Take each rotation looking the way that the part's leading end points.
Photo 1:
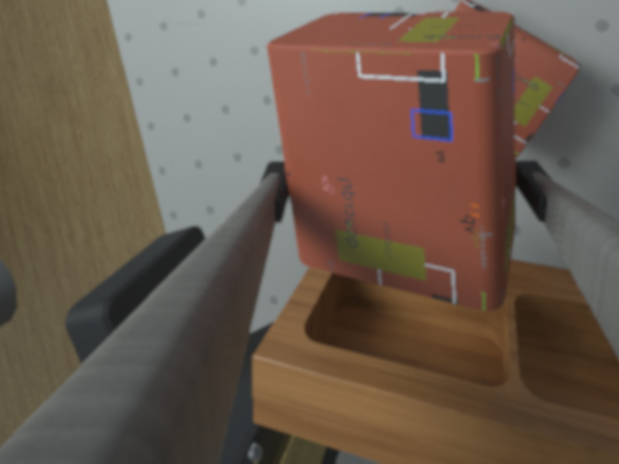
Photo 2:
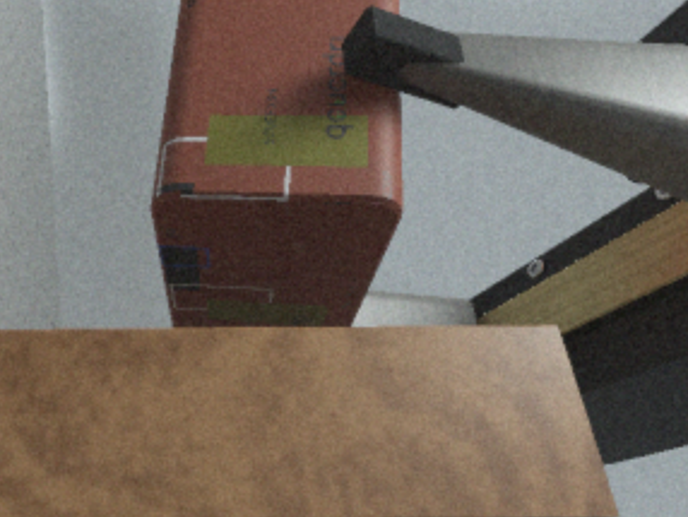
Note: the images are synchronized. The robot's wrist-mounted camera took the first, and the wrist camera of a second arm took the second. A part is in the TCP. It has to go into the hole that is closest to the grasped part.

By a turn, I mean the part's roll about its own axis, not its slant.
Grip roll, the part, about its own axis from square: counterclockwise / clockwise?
clockwise
